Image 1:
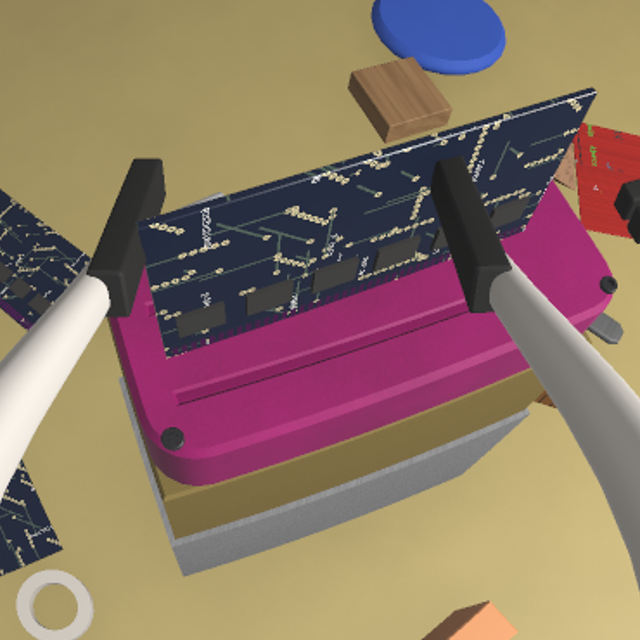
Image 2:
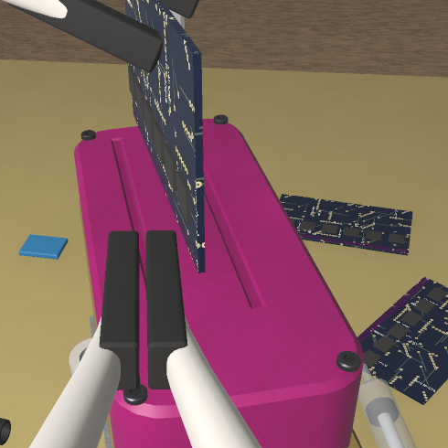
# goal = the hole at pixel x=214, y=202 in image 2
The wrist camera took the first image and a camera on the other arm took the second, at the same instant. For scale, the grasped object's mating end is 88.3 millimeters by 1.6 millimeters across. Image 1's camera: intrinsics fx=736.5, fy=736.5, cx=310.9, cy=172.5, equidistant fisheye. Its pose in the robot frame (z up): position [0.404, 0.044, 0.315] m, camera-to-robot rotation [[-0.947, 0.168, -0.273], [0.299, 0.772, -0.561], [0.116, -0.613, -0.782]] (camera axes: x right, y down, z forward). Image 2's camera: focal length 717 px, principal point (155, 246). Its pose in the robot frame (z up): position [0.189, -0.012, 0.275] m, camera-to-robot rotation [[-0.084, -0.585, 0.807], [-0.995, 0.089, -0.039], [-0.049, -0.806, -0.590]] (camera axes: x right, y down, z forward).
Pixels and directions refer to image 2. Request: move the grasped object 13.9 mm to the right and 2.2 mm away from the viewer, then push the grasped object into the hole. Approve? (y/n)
No. Tilt the grasped object's top 2° toward the viewer, pivoting on its lower end. Then make that move, and slide it straight in.
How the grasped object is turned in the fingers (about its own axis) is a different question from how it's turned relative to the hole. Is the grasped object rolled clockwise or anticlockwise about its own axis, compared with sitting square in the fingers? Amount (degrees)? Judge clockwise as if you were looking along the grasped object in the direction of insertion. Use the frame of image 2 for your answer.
22° anticlockwise
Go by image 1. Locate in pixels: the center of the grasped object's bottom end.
(358, 289)
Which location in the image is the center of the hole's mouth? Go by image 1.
(330, 259)
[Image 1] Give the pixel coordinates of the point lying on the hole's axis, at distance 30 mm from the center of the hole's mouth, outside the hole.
(350, 183)
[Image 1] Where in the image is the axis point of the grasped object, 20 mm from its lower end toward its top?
(372, 241)
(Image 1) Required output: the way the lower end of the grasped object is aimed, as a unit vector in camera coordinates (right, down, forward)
[-0.08, 0.61, 0.79]
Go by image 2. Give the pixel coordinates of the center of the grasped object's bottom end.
(162, 179)
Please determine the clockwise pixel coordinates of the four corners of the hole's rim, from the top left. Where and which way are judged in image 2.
(181, 133), (188, 132), (261, 300), (251, 302)
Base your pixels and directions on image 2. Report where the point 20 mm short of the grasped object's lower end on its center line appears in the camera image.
(158, 109)
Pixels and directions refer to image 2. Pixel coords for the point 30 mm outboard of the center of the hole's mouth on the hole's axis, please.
(214, 102)
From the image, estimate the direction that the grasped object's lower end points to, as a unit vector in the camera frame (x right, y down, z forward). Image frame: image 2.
[0.05, 0.83, 0.56]
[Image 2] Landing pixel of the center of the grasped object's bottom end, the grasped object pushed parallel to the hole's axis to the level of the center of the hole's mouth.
(164, 208)
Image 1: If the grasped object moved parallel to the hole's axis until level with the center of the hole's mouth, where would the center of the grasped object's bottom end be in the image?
(352, 309)
